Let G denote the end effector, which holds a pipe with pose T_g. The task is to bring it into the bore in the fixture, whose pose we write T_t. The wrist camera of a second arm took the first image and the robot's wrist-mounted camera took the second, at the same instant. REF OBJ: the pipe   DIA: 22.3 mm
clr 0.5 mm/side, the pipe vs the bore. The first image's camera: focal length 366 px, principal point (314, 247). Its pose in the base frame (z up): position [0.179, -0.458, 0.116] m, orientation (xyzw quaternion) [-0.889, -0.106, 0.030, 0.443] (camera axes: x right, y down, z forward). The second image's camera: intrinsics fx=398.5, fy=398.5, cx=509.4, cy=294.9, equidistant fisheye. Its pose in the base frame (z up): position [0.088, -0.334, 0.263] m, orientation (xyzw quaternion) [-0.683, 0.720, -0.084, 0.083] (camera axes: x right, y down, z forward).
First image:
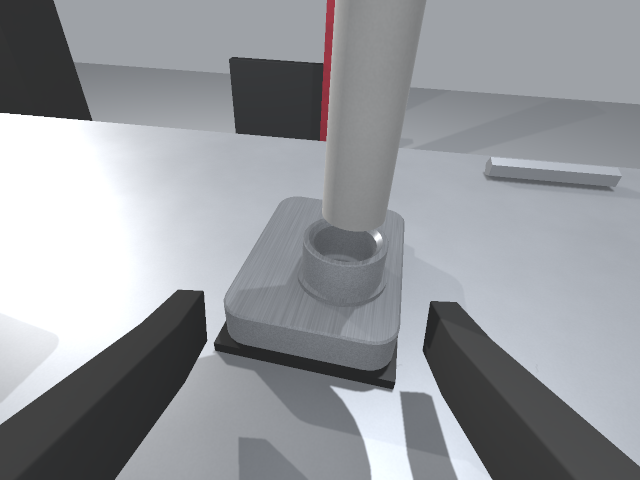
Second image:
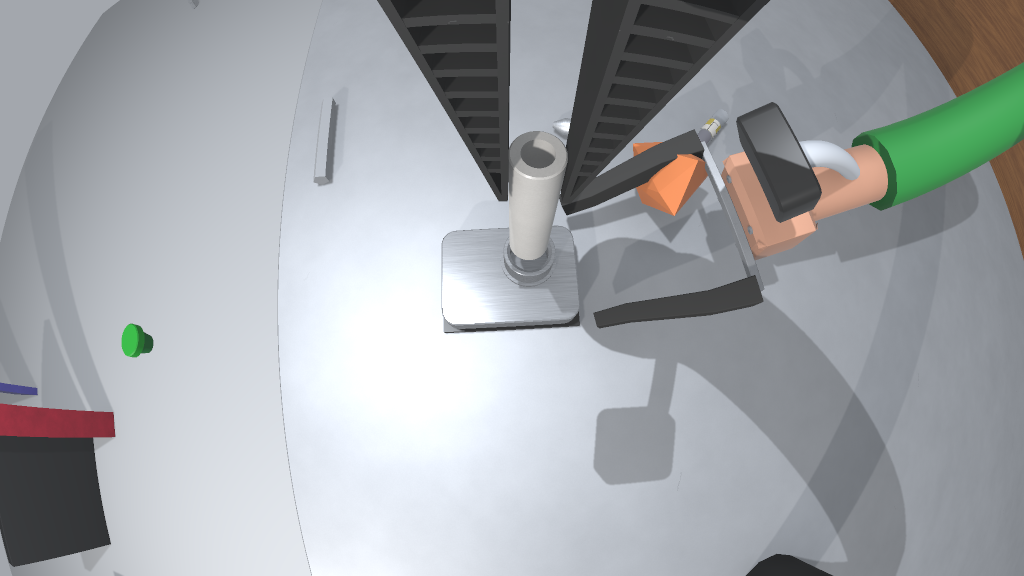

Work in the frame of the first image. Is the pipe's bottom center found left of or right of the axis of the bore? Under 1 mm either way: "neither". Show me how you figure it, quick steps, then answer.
Bottom at (353, 213), bore at (345, 238)
Gap along the axis ≈ 10.6 mm
Pushed straight in, it lands at (350, 237)
Its miss has a component of 4.9 px right
Scale that way ≈ 2.74 px/mm
Offset = 4.9 / 2.74 = 1.8 mm
So: right
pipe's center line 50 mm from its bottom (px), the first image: (373, 54)
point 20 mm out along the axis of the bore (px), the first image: (351, 189)
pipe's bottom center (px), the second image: (528, 241)
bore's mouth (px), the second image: (529, 250)
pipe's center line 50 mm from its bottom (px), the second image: (533, 202)
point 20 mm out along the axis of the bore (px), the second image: (531, 238)
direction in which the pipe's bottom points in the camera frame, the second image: [0.00, 0.24, 0.97]
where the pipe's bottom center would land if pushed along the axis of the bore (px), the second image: (528, 248)
